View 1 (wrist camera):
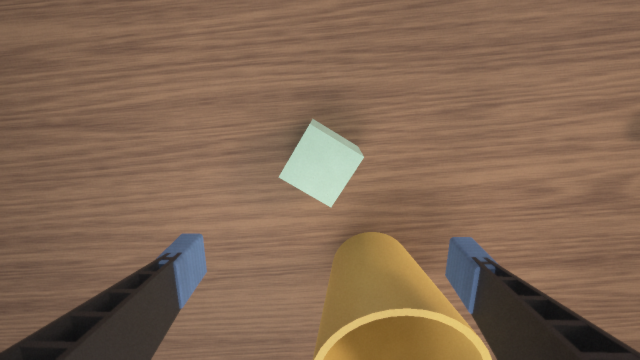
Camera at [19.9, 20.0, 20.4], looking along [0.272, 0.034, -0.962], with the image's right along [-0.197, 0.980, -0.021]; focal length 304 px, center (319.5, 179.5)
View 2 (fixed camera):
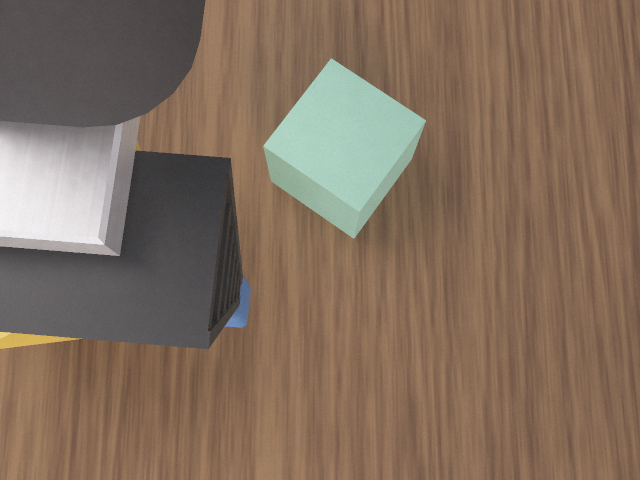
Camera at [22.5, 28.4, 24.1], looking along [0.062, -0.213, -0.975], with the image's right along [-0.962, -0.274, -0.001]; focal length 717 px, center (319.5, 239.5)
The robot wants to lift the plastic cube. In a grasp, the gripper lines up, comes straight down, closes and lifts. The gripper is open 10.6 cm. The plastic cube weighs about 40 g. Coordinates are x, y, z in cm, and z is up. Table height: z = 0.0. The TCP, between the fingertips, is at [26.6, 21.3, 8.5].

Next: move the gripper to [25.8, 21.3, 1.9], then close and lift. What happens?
It slips out as the fingers close.

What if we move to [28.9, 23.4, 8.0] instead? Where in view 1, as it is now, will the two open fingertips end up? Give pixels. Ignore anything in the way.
[247, 297] and [471, 301]
